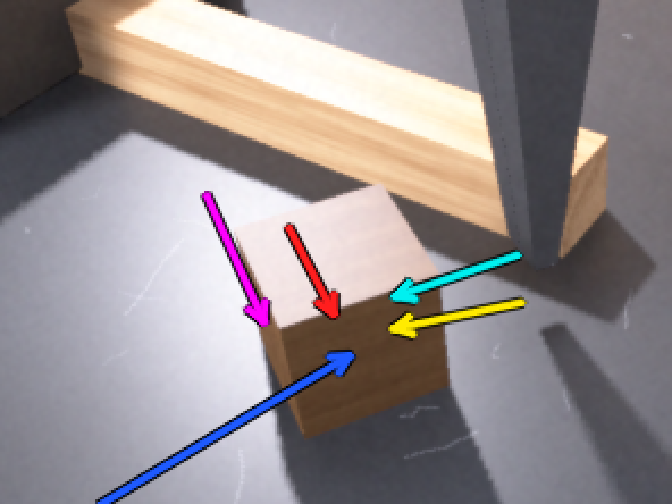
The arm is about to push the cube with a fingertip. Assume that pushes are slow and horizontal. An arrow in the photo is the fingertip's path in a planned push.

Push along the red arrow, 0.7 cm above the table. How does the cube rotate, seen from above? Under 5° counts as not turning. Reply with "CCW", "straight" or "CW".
straight
